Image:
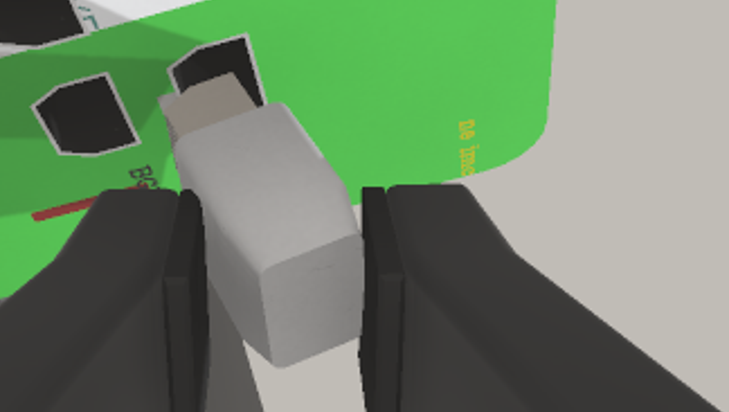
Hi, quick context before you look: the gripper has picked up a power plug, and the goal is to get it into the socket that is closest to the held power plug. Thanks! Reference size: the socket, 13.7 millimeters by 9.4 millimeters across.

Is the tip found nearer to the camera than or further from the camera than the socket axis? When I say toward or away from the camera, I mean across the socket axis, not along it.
Further
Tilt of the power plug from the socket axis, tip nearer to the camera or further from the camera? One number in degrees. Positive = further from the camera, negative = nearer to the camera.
12
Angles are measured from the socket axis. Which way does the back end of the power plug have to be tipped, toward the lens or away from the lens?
Away from the lens
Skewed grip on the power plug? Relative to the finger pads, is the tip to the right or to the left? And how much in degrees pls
Left, 23 degrees
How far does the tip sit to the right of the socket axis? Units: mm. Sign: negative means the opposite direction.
-2.8
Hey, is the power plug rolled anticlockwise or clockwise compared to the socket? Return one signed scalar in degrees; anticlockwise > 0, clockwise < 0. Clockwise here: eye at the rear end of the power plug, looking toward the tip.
-8
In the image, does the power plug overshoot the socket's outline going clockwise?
Yes.
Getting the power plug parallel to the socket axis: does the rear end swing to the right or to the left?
Left
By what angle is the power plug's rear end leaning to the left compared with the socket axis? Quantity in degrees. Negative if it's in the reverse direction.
-14
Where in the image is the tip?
[203, 126]
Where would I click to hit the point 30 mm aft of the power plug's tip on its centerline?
[307, 291]
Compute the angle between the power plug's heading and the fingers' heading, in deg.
31 degrees
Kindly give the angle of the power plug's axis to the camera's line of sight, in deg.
42 degrees
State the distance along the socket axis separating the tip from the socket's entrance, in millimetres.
4.3 mm
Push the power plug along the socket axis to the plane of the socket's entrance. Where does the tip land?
[198, 100]
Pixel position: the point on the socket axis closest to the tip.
[223, 110]
